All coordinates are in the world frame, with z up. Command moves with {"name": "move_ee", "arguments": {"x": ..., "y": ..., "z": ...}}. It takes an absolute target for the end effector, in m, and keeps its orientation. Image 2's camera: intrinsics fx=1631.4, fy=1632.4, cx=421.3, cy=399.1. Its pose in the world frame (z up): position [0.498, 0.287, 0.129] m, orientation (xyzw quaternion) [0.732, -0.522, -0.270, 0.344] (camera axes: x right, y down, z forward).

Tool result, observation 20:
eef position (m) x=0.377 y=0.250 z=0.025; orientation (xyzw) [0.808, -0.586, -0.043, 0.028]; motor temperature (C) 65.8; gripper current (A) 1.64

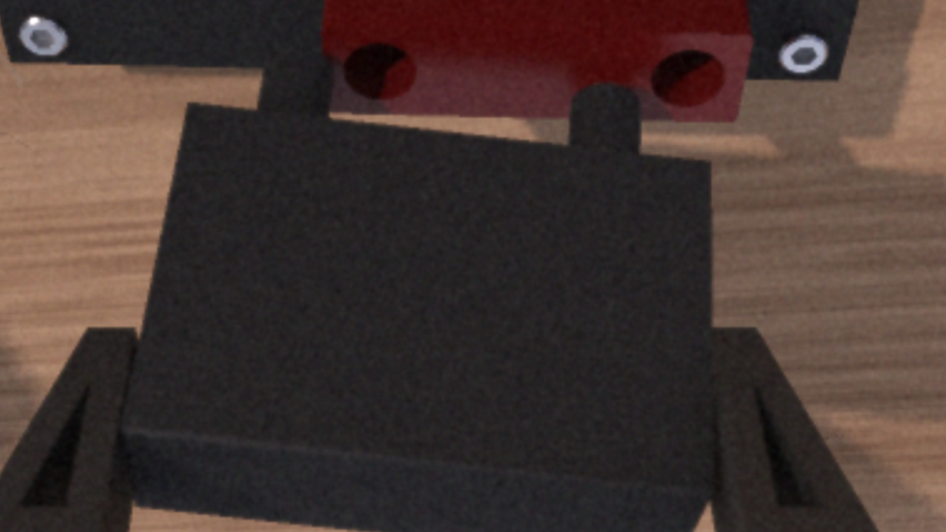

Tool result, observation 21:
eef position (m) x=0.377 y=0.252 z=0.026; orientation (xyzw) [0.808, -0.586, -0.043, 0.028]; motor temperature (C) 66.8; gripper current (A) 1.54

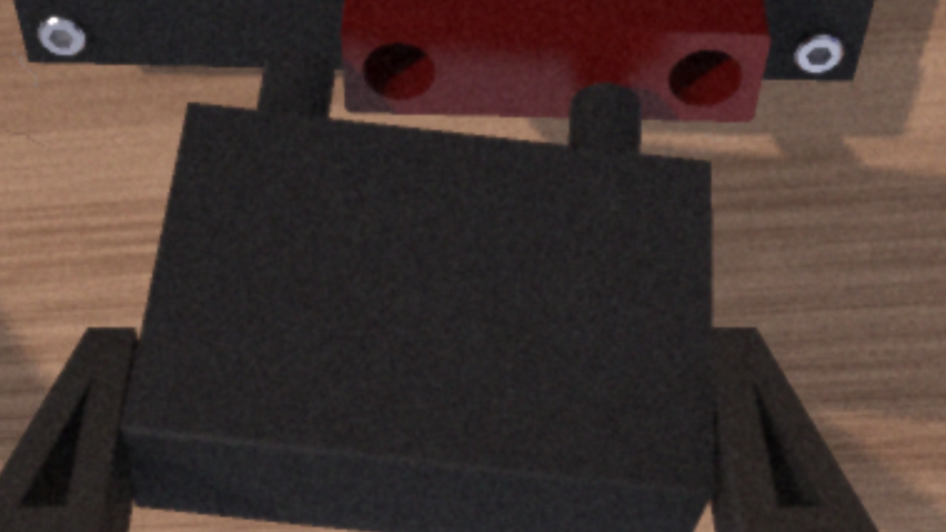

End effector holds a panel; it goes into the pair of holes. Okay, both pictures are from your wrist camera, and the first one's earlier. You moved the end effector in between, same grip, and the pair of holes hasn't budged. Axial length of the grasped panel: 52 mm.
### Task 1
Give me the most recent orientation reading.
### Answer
[0.808, -0.586, -0.043, 0.028]

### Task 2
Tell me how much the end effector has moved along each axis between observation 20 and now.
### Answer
x=0.000 y=0.002 z=0.001

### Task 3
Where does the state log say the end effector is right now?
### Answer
x=0.377 y=0.252 z=0.026

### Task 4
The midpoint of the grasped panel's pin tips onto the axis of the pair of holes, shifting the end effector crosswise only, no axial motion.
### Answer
{"name": "move_ee", "arguments": {"x": 0.380, "y": 0.242, "z": 0.026}}
